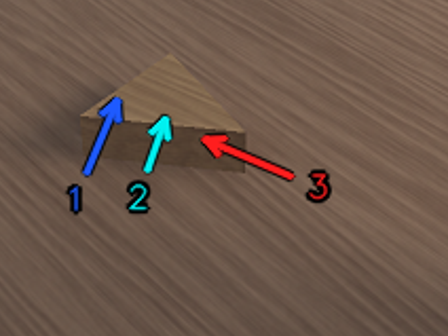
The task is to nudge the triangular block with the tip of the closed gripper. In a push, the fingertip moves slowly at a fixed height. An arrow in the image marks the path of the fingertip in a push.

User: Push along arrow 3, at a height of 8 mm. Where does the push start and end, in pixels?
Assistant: From (290, 176) to (205, 139)

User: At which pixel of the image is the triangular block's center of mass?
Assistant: (165, 118)

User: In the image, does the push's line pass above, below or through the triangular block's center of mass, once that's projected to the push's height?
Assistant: Through it

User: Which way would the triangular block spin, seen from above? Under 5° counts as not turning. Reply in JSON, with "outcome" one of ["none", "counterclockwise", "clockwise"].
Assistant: {"outcome": "none"}
